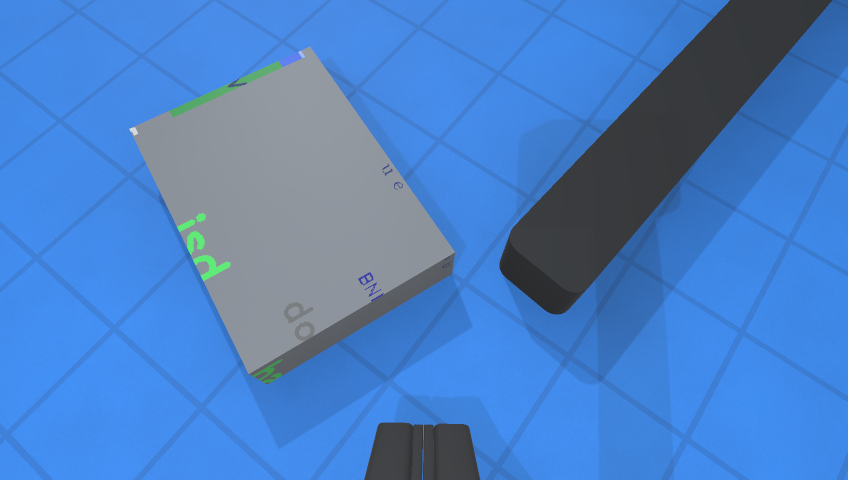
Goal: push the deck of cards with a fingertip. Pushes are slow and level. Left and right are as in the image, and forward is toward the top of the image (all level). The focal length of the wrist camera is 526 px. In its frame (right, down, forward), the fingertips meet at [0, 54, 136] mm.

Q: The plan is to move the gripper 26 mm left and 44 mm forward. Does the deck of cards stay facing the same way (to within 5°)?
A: Yes
